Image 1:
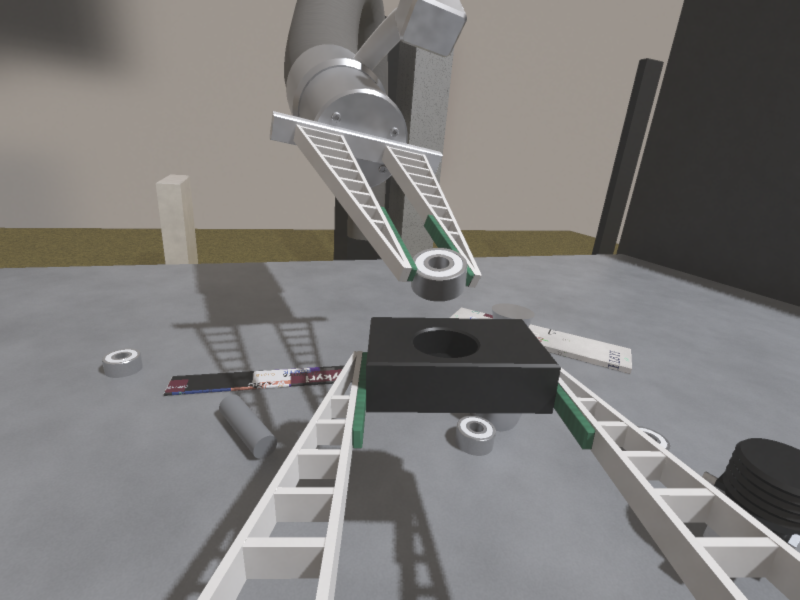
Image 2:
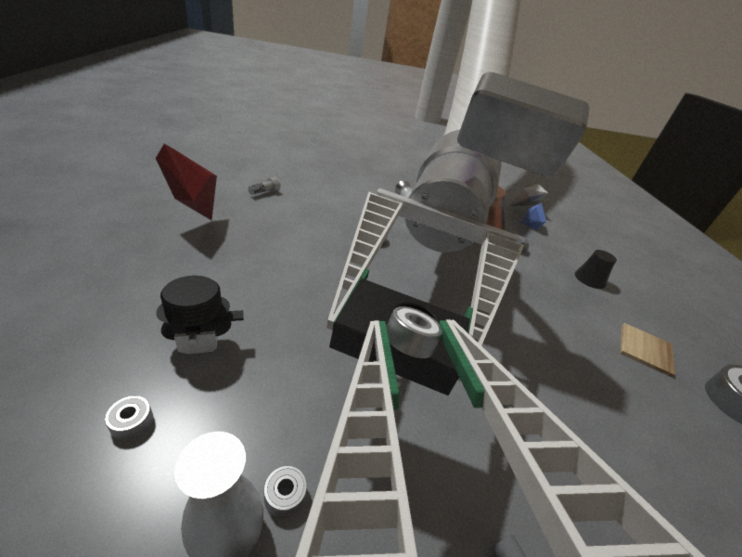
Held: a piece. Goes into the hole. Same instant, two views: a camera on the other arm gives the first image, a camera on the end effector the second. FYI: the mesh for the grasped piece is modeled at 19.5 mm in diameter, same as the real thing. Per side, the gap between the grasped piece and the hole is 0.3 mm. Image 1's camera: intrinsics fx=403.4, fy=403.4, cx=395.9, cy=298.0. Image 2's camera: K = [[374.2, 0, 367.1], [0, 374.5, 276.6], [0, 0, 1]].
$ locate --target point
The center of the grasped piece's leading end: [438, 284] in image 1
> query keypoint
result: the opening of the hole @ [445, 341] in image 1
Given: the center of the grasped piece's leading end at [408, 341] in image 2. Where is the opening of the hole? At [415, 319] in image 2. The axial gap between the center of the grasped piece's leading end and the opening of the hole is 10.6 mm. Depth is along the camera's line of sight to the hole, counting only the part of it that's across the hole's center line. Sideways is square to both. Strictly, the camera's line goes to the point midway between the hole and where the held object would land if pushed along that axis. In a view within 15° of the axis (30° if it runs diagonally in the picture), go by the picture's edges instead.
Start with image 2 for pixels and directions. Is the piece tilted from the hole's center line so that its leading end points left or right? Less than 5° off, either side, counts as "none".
none

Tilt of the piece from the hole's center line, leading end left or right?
left
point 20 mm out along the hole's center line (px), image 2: [428, 284]
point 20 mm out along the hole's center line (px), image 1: [449, 279]

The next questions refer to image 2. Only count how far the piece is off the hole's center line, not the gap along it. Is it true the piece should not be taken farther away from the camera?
No
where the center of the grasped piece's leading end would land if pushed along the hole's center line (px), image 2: [401, 359]
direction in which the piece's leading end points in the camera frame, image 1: [0.04, 0.77, 0.63]

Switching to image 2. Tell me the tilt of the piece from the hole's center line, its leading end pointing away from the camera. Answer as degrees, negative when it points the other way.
-20
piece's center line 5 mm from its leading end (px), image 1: [438, 272]
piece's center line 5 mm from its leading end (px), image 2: [413, 330]
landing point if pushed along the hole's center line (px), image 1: [436, 311]
